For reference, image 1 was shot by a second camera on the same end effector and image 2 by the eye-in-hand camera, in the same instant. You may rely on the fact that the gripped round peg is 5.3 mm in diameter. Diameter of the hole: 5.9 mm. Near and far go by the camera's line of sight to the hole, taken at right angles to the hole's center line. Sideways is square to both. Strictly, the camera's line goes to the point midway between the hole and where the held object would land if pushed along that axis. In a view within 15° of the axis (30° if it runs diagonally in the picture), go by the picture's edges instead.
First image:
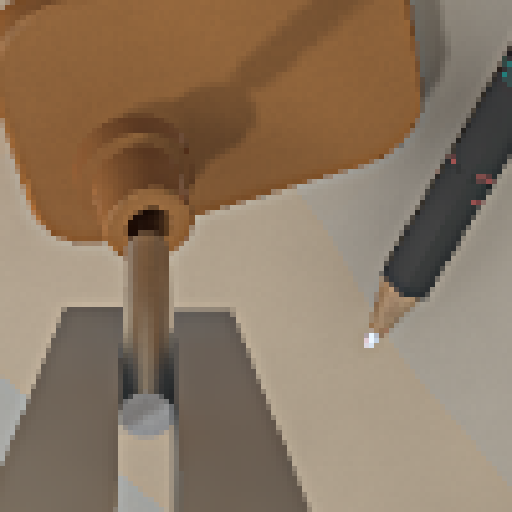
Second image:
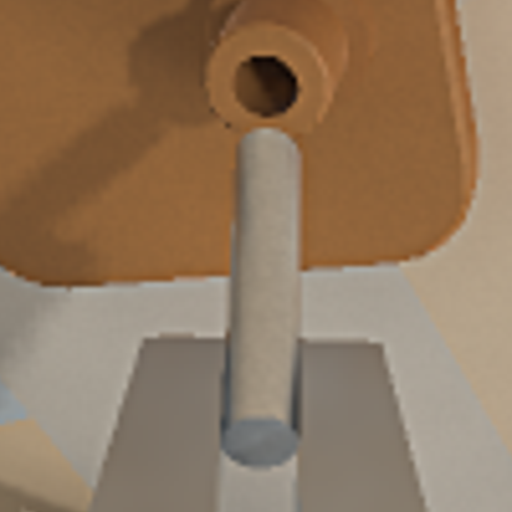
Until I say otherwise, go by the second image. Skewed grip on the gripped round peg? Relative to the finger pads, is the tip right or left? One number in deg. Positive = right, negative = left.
0
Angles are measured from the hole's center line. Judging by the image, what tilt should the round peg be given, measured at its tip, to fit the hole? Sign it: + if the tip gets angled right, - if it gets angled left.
14°
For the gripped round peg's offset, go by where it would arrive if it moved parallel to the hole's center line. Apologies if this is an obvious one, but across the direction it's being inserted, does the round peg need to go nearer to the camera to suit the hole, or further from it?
nearer
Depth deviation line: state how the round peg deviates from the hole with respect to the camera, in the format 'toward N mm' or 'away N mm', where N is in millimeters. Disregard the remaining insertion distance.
away 1.7 mm
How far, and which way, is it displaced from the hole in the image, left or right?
2.6 mm right
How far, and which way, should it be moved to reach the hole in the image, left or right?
2.6 mm left
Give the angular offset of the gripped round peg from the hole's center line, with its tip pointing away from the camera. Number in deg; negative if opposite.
-5
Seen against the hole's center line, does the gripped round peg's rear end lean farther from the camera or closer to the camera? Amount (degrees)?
farther, 5 degrees
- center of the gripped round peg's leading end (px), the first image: (147, 252)
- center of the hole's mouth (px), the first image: (149, 226)
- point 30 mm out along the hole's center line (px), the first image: (203, 405)
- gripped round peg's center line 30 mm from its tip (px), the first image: (146, 405)
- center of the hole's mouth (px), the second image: (265, 86)
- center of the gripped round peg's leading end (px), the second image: (266, 154)
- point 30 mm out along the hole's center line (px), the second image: (175, 263)
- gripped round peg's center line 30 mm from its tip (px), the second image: (260, 423)
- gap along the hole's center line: 7.5 mm
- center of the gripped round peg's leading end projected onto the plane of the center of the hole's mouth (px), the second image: (284, 114)
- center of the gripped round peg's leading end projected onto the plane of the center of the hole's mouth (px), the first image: (136, 212)
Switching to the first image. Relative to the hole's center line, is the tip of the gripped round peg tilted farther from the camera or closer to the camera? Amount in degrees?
farther, 13 degrees
